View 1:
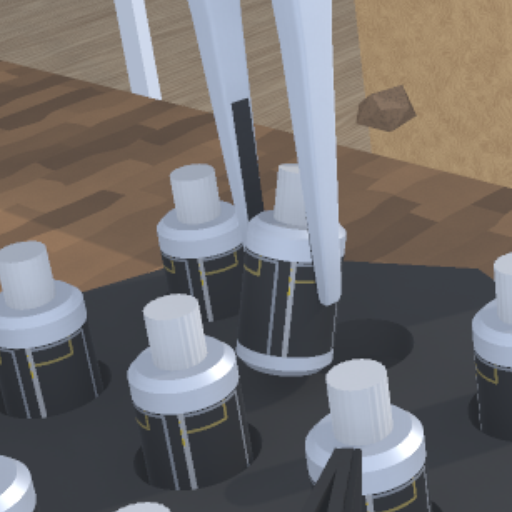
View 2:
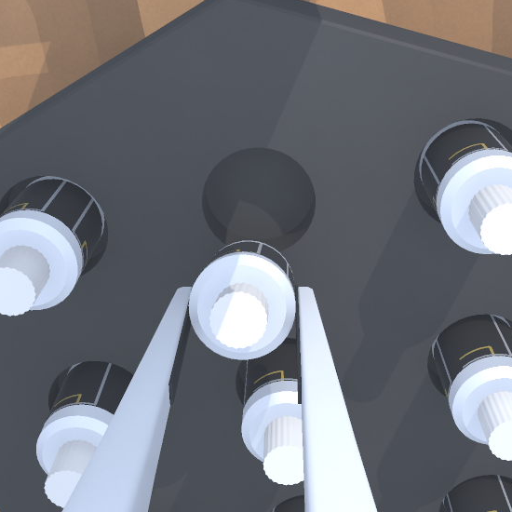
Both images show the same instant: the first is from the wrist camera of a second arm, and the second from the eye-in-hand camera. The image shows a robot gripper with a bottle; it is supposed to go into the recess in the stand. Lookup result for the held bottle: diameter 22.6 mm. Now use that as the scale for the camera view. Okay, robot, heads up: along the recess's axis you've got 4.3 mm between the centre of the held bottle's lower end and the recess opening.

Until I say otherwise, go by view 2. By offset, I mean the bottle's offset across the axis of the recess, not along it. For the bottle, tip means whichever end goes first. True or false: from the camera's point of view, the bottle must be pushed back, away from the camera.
False

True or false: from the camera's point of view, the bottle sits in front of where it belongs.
False

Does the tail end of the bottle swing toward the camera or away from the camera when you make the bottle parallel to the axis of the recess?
away

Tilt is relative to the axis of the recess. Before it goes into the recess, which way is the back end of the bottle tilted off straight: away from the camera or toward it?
The back end is tilted 16° toward the camera.

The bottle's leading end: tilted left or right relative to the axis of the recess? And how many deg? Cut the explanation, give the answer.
right, 2°

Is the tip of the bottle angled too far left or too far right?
Too far right

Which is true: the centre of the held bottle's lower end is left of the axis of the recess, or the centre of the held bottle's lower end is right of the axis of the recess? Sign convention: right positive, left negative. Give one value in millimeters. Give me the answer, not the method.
-0.7

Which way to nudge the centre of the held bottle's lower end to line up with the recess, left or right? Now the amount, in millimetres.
right, 0.7 mm
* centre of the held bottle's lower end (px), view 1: (283, 362)
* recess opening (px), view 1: (357, 346)
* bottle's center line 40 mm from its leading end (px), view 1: (300, 197)
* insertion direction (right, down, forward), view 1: [0.07, 0.90, 0.42]
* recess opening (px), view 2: (258, 202)
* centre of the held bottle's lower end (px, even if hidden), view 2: (249, 284)
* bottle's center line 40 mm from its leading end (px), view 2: (240, 313)
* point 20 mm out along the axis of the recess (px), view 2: (256, 232)
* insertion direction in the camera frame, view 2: [0.00, -0.42, 0.91]
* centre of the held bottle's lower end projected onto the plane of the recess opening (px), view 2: (249, 277)
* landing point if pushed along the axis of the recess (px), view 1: (286, 377)
